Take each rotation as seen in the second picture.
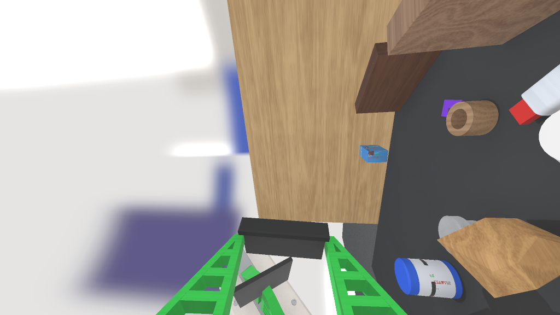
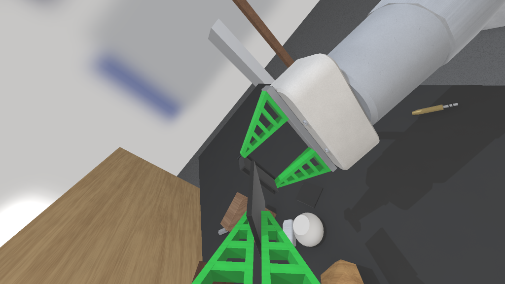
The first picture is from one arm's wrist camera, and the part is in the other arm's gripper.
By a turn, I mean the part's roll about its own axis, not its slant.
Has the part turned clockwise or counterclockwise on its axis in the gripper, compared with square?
Counterclockwise
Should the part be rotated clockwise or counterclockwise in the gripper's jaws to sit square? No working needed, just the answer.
Clockwise
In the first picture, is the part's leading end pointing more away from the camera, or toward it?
Toward
